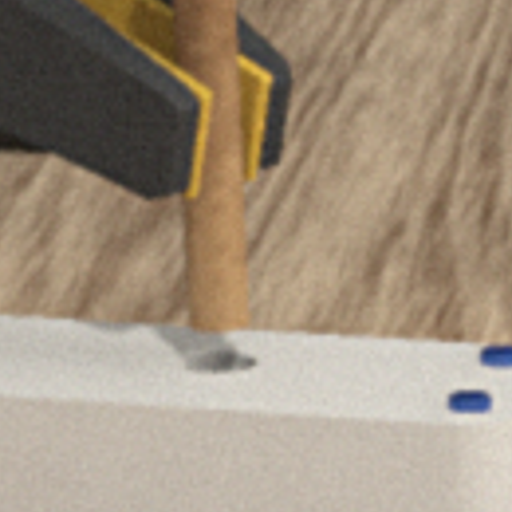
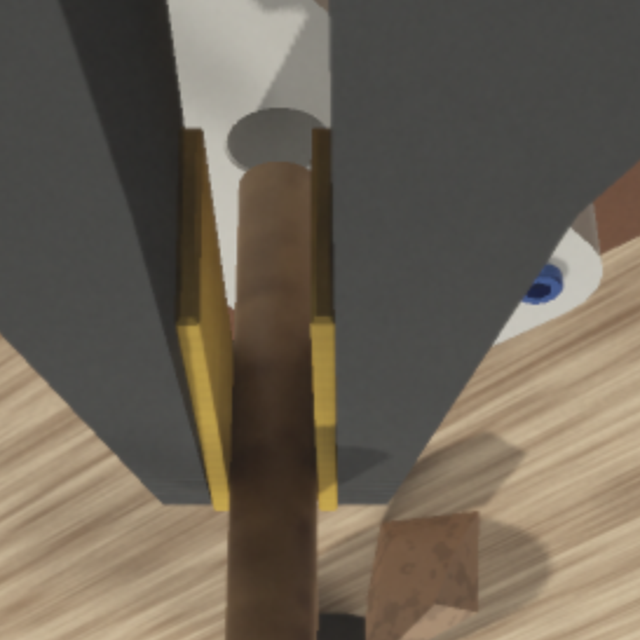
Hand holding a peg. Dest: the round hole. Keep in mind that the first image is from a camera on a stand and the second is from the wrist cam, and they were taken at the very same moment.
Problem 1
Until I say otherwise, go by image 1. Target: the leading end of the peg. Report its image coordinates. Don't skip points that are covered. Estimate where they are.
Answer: (218, 323)

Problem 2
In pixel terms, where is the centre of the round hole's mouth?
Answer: (217, 361)

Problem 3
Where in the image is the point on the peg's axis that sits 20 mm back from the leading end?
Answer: (209, 122)

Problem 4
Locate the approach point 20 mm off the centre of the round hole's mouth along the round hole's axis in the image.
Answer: (216, 158)

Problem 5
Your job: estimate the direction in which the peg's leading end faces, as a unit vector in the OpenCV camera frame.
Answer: [0.08, 0.94, 0.33]

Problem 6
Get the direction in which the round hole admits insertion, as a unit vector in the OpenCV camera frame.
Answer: [0.04, 0.95, 0.31]

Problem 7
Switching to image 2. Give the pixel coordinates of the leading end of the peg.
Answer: (279, 187)

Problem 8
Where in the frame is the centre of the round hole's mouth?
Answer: (277, 143)

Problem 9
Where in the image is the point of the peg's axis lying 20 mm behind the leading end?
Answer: (275, 421)

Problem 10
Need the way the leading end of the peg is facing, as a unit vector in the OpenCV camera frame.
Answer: [0.01, -0.86, 0.51]

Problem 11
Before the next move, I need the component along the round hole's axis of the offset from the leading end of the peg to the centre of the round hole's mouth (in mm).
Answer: 3.9 mm

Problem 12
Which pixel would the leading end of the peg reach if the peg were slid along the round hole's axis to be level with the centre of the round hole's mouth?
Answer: (277, 146)

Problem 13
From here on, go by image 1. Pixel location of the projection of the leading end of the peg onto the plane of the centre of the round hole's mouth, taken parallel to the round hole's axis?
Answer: (218, 362)

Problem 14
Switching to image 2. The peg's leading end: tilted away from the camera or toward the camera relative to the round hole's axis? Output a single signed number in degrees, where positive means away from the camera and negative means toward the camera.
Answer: 0.0

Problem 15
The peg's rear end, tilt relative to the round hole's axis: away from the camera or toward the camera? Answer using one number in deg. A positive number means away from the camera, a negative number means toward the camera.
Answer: 0.0

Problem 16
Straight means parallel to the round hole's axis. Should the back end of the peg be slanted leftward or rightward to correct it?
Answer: It should be slanted rightward.

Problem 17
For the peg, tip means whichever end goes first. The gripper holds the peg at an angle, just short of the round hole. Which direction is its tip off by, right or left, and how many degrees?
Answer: Right, 3.0 degrees
